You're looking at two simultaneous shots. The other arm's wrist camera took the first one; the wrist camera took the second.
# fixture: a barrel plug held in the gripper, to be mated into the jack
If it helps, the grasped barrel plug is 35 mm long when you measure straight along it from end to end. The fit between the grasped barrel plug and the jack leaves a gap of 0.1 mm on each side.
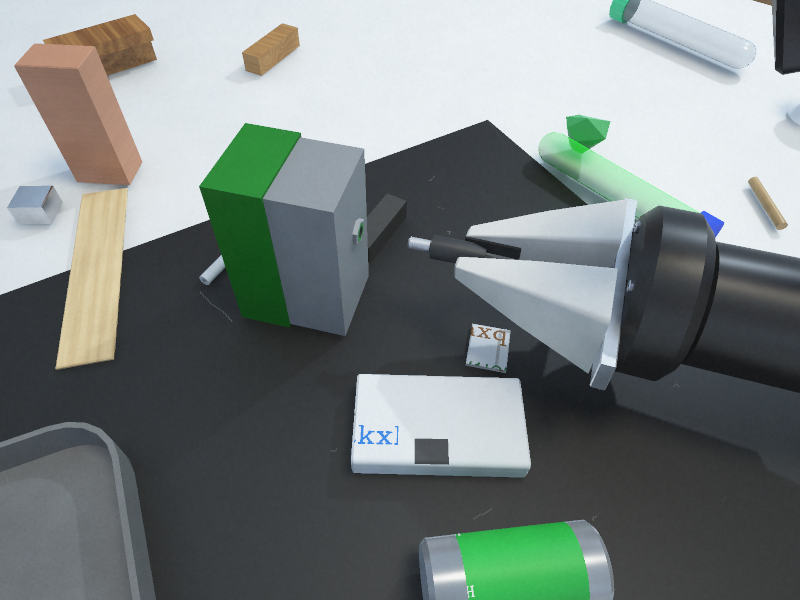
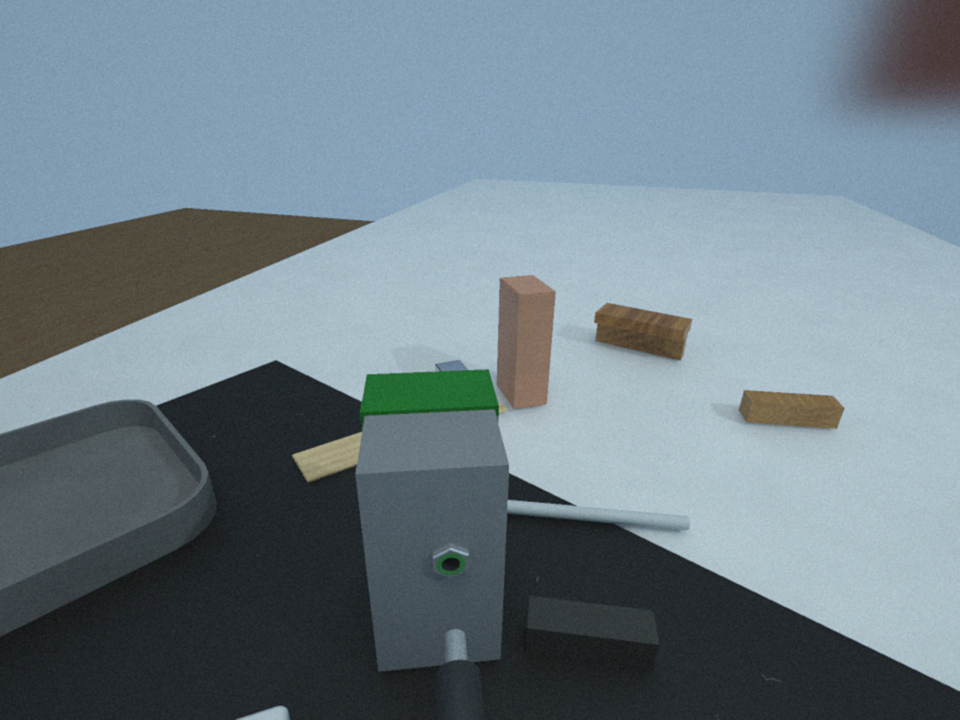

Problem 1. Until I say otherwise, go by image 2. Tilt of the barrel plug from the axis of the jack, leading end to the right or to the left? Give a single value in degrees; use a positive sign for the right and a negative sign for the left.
0
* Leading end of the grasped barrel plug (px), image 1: (408, 242)
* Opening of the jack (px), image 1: (360, 232)
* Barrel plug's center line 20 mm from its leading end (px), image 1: (451, 250)
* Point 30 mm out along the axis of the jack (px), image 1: (423, 244)
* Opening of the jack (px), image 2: (450, 564)
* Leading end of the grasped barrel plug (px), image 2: (454, 633)
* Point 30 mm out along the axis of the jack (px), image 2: (458, 659)
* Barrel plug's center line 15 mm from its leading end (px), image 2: (458, 690)
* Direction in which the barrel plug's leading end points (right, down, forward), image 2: [-0.11, -0.42, 0.90]
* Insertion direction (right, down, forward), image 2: [-0.11, -0.44, 0.89]
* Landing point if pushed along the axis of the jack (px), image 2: (449, 564)
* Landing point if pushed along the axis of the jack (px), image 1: (360, 232)
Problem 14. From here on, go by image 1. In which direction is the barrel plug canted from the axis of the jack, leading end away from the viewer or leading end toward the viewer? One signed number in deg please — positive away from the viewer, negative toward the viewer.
1
